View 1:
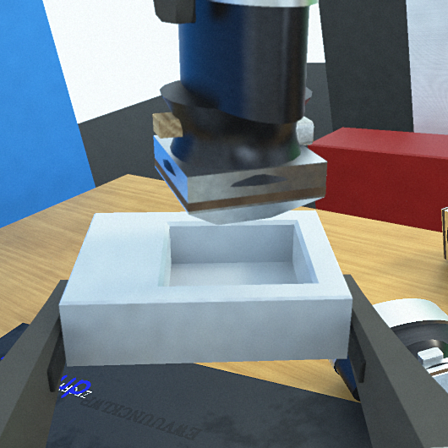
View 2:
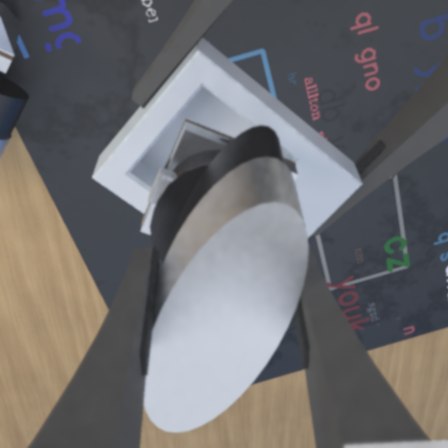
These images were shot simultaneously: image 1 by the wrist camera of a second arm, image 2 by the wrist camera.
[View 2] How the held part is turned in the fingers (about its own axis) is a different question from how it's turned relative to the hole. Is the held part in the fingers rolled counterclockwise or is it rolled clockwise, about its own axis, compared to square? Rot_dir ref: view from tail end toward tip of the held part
clockwise

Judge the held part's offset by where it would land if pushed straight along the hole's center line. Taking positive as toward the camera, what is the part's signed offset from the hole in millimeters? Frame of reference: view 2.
+1.7 mm

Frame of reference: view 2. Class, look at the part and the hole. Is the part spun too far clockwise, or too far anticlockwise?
anticlockwise

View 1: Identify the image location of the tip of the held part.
(235, 211)

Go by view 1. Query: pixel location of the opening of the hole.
(235, 249)

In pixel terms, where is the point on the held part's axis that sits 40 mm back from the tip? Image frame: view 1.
(235, 31)

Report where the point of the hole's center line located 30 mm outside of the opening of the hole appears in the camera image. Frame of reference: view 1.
(235, 128)

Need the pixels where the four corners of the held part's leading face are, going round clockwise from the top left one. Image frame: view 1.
(201, 204), (251, 198), (270, 217), (217, 225)

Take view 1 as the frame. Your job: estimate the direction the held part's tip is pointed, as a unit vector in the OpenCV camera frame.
[-0.01, 0.90, 0.44]

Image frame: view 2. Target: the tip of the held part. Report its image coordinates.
(217, 177)

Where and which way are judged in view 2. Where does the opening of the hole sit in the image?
(212, 166)

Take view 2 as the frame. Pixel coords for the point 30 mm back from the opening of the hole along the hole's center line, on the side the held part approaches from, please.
(211, 216)

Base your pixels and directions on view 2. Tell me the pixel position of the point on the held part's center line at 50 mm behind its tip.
(220, 278)

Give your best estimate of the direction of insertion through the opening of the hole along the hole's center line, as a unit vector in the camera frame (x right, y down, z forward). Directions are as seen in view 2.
[-0.06, -0.48, 0.88]

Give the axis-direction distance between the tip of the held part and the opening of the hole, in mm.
11.1 mm

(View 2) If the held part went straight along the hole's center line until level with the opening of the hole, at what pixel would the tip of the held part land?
(217, 161)

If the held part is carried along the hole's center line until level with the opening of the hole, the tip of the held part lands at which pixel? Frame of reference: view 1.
(235, 253)

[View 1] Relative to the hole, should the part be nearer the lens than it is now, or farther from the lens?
Farther

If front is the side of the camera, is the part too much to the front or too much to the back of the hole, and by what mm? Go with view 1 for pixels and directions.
Too much to the front, 2.4 mm.
